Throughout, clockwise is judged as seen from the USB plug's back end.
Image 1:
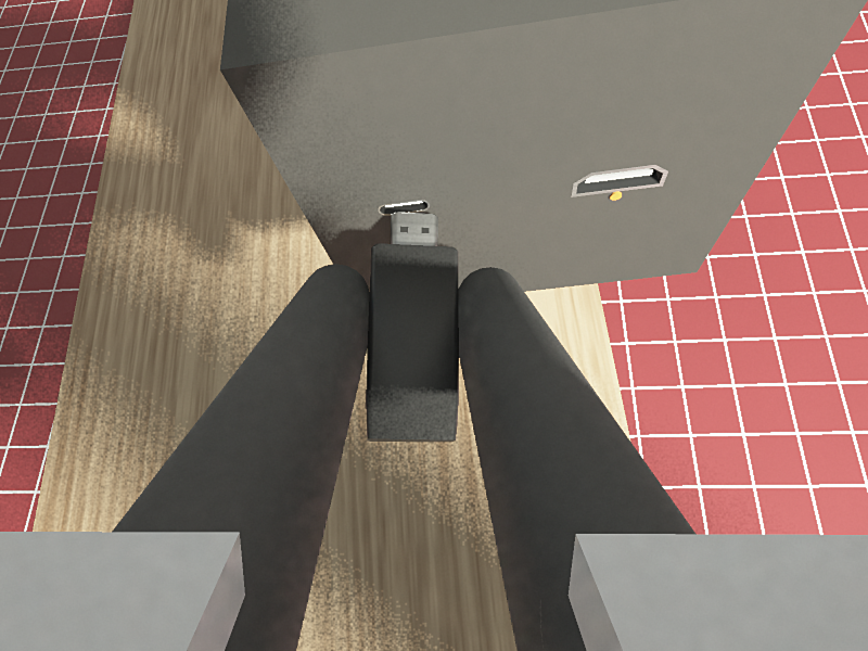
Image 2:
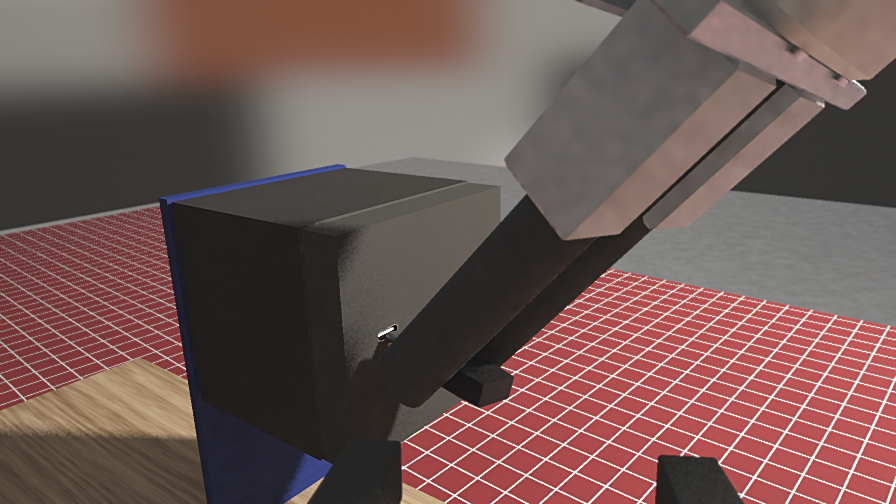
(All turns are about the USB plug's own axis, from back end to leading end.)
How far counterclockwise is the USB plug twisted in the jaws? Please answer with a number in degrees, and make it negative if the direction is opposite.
-4
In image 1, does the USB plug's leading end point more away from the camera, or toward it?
away
